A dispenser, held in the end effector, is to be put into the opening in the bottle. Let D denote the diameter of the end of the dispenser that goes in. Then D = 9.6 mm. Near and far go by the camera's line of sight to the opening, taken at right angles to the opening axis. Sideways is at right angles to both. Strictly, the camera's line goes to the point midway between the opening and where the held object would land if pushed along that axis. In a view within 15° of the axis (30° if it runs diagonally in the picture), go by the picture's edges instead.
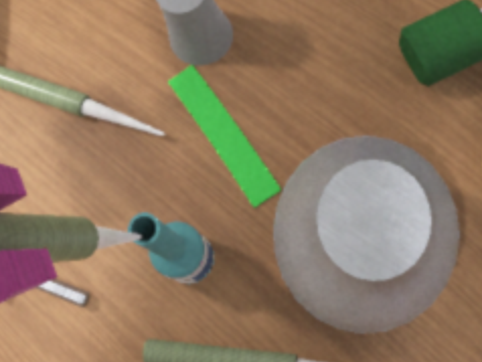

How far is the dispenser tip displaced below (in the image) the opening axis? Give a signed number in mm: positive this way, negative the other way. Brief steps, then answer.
Leading end at (138, 236), opening at (143, 228)
Gap along the axis ≈ 0.3 mm
Pushed straight in, it lands at (139, 237)
Its miss has a component of 9.4 px down in the image
Scale that way ≈ 2.57 px/mm
Offset = 9.4 / 2.57 = 3.7 mm
Answer: 3.7
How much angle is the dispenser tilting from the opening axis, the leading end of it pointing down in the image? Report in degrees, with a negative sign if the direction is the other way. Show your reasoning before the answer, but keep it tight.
Leading end at (138, 236)
50 mm back along its center line: (82, 238)
If it were straight, that would be at (96, 212)
The difference has a component of 29.3 px down in the image
At about 3.18 px/mm, that's 29.3 / 3.18 = 9.2 mm
Its tail end leans asin(9.2 / 50) = 11° that way, so its leading end points up in the image
Answer: -11
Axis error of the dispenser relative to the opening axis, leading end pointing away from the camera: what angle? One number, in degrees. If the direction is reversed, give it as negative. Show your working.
Leading end at (138, 236)
50 mm back along its center line: (82, 238)
If it were straight, that would be at (96, 212)
The difference has a component of 0.1 px toward the camera
At about 2.93 px/mm, that's 0.1 / 2.93 = 0.0 mm
Its tail end leans asin(0.0 / 50) = 0° that way
Answer: 0
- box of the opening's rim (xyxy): [131, 215, 156, 241]
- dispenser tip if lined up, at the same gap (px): (143, 228)
